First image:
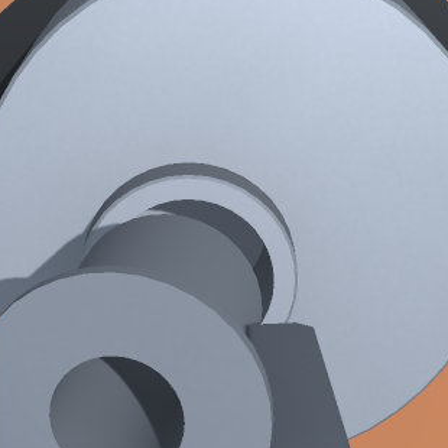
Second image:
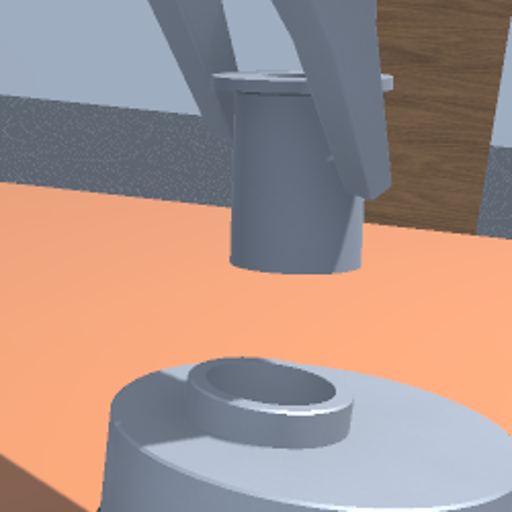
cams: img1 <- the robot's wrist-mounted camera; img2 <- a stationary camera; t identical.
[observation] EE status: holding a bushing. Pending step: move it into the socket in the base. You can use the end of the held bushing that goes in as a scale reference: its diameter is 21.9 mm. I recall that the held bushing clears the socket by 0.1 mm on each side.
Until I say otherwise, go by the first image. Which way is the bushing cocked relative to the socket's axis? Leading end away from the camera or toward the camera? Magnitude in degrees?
1 degree toward
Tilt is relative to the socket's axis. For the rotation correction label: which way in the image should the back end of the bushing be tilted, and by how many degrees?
Right, 7°
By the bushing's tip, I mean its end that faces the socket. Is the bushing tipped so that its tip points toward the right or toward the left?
Its tip points toward the right.
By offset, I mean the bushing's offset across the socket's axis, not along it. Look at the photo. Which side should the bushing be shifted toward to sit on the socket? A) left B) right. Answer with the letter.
B
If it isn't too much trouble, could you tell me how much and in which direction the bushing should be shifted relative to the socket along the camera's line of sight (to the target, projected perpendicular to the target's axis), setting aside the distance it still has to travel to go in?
4 mm away from the camera
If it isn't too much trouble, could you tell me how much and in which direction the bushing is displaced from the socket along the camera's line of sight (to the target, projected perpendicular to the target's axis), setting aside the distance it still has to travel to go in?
4 mm toward the camera
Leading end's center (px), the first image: x=167, y=305
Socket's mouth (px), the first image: x=188, y=282
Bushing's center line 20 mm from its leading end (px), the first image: x=137, y=372
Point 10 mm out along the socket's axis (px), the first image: x=187, y=308
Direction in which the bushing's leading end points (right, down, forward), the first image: [0.15, -0.36, 0.92]
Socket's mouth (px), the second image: x=270, y=382
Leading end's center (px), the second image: x=295, y=263
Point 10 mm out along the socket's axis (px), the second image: x=277, y=327
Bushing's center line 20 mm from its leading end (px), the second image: x=299, y=146
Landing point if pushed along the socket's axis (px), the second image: x=280, y=376
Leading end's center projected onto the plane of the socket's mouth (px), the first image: x=171, y=251
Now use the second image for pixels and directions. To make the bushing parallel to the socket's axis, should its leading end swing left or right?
Left
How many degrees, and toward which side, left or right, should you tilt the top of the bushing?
5 degrees, right
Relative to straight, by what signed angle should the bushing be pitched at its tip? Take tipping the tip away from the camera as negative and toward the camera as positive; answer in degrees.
-5°
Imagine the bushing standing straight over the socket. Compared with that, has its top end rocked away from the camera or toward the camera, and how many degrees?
Away from the camera, 5 degrees.
